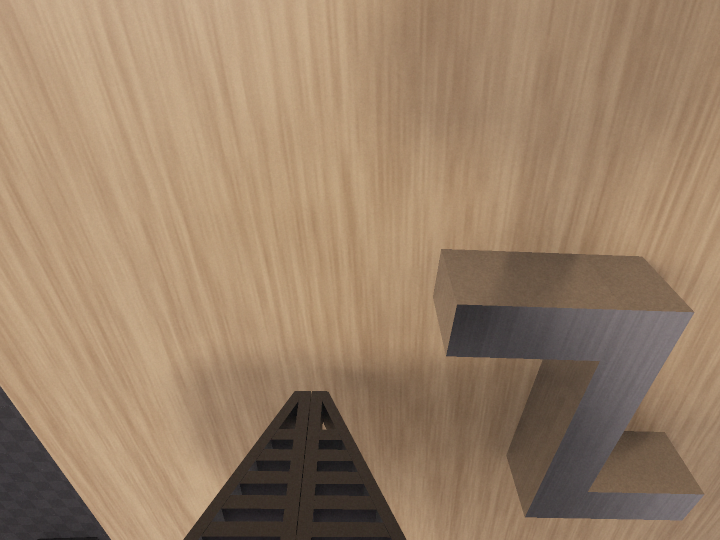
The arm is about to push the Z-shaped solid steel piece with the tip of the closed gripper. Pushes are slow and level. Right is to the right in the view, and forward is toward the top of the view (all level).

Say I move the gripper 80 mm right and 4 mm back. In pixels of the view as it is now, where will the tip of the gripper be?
[606, 409]

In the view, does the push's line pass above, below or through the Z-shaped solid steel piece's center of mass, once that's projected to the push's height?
Through it

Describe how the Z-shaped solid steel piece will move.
It slides along with almost no turn.

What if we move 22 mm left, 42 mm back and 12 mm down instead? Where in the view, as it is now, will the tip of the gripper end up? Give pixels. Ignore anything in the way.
[258, 455]
